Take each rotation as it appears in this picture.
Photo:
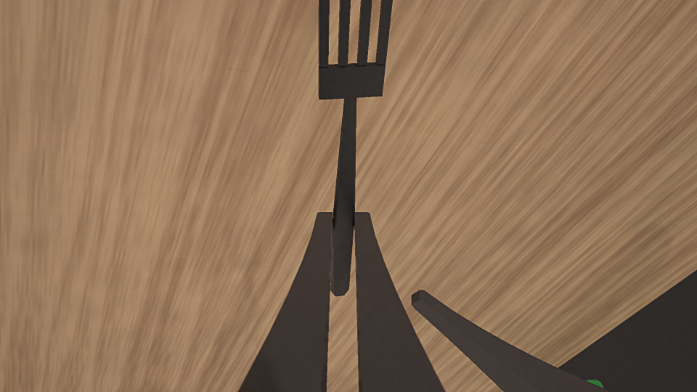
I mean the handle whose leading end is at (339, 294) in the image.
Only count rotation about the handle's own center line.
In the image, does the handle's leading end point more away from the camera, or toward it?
Away
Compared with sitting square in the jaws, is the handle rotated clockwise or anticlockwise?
Anticlockwise
